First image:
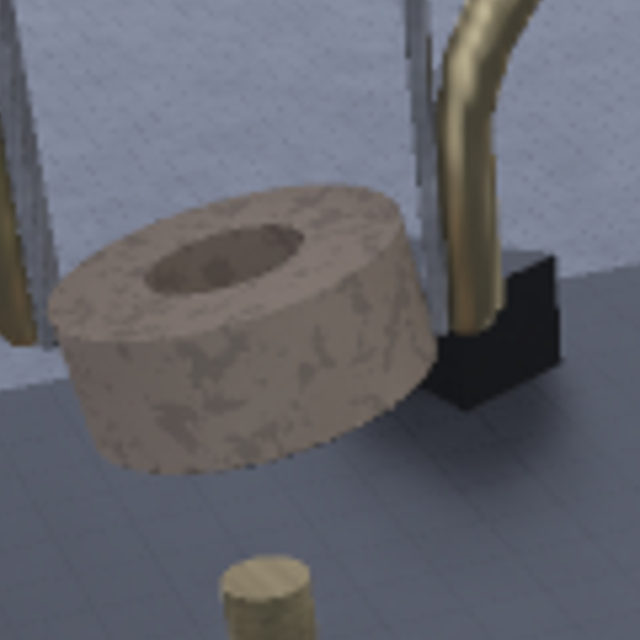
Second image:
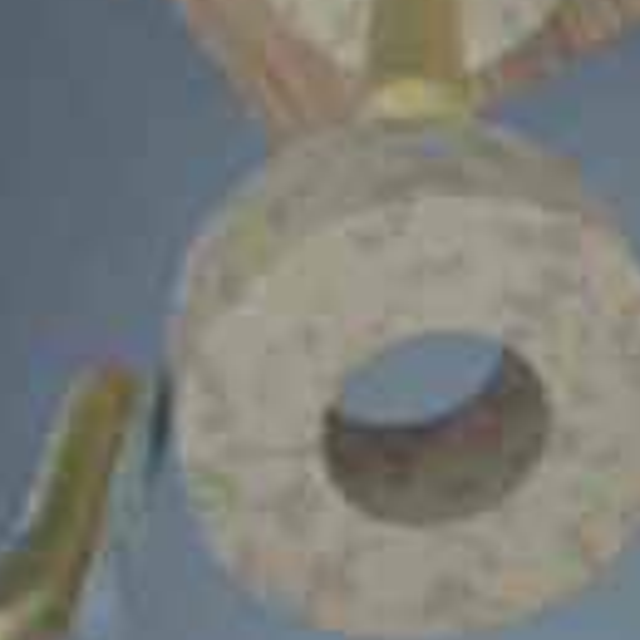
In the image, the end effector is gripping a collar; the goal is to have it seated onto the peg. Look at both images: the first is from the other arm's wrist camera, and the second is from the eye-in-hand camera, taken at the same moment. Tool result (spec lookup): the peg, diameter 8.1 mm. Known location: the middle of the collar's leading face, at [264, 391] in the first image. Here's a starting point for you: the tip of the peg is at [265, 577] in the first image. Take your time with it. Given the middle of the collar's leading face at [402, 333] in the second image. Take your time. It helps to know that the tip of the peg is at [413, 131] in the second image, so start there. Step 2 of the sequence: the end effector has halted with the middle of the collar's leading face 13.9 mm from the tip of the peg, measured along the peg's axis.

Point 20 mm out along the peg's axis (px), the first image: [237, 367]
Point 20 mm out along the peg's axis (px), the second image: [413, 258]
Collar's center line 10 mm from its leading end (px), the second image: [429, 411]
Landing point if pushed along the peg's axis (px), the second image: [404, 241]
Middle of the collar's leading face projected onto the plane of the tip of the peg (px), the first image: [282, 532]

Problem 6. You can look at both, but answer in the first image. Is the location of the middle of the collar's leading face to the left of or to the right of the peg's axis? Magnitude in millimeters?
2.1 mm right

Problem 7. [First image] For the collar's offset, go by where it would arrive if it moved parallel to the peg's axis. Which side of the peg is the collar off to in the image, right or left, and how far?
Right, 2.1 mm

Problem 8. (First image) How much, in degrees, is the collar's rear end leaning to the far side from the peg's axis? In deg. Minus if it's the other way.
2

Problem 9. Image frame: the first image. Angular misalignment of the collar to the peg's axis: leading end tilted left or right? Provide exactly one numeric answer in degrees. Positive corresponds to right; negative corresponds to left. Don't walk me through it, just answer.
10

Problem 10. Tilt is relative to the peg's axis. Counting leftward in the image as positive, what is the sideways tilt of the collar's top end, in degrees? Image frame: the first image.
10°

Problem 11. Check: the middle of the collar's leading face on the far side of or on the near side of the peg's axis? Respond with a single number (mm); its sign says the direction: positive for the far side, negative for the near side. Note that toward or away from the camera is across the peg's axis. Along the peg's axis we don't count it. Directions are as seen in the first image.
8.5

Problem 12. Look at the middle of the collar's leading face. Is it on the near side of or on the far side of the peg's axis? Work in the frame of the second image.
Far side

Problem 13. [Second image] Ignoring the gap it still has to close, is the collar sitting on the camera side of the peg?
No

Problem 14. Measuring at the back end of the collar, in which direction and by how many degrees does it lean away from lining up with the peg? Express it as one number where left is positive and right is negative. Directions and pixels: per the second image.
-10°

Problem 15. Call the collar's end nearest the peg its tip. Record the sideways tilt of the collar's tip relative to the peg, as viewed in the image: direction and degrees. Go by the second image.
Left, 10°
